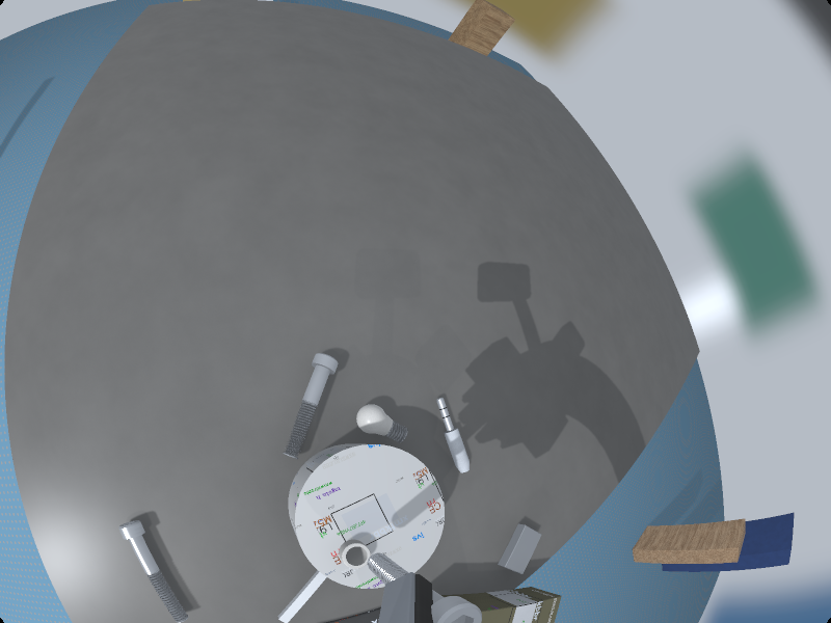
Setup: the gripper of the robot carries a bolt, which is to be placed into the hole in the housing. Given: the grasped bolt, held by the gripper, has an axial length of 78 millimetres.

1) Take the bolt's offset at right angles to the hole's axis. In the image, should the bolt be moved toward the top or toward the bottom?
Bottom
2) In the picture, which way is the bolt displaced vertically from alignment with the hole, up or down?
Up
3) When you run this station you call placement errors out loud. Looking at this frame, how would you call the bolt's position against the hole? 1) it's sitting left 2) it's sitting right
2
